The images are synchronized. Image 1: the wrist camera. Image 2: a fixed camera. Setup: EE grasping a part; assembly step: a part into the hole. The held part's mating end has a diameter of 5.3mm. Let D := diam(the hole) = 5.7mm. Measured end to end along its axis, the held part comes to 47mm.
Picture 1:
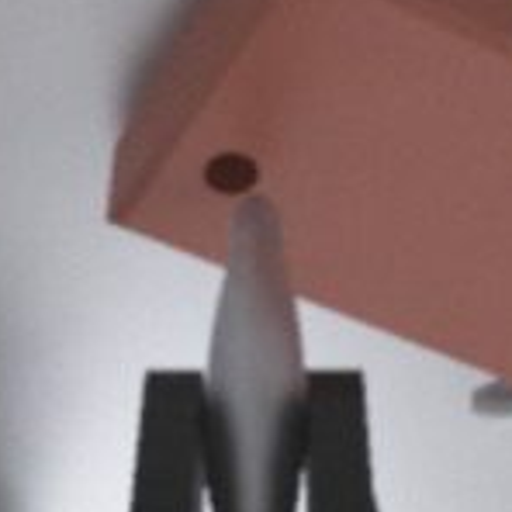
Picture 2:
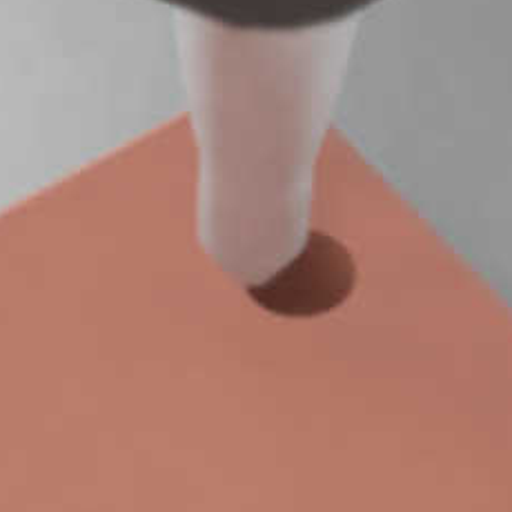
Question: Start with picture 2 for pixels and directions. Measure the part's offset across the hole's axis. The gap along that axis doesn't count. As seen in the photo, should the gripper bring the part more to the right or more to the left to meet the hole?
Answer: It should bring it more to the right.
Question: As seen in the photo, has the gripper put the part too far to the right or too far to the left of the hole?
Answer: It has put it too far to the left.
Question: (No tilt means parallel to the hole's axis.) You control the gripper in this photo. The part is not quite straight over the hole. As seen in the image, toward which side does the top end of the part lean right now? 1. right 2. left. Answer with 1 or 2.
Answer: 1
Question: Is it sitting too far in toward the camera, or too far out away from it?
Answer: Too far in toward the camera
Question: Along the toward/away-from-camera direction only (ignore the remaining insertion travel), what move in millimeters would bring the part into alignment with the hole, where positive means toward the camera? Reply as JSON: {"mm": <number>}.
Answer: {"mm": -1.9}
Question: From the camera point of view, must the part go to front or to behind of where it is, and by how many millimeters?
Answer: To behind, 1.9 mm
